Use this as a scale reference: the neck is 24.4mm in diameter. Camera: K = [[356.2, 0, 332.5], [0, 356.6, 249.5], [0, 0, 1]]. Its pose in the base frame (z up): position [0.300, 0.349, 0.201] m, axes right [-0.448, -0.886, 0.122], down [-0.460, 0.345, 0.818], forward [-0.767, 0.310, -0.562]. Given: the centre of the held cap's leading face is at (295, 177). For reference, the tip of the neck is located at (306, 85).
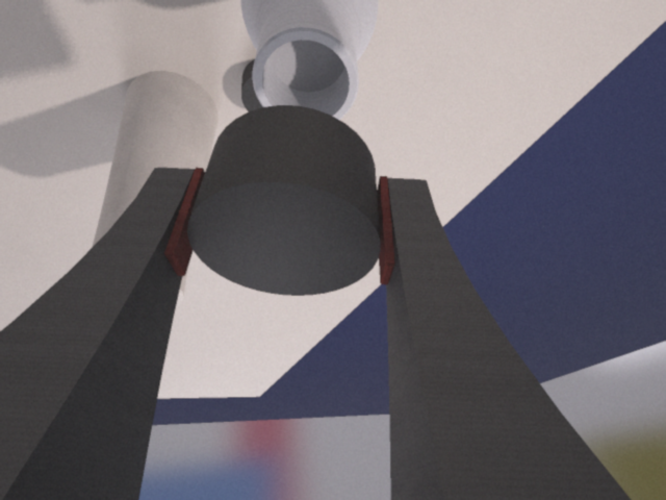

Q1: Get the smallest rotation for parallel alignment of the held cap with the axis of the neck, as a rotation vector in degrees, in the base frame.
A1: [2, -1, 0]
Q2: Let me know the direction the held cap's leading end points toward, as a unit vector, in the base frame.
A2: [-0.08, -0.12, -0.99]
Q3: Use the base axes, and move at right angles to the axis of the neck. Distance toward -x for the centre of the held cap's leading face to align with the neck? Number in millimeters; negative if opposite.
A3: 1
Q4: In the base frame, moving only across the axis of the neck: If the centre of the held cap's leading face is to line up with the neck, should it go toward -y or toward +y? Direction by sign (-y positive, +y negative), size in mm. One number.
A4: 1
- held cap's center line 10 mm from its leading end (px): (289, 219)
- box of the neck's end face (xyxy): [254, 31, 356, 129]
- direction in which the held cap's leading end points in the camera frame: [0.03, -0.81, 0.58]
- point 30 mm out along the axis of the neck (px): (301, 176)
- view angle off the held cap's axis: 43.6 degrees
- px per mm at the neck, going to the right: 4.4
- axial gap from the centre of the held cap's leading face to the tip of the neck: 30 mm
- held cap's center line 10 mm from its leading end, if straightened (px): (292, 219)
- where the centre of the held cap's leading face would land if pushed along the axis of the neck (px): (301, 85)
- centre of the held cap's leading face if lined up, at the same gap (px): (301, 177)
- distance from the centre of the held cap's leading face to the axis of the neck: 1 mm
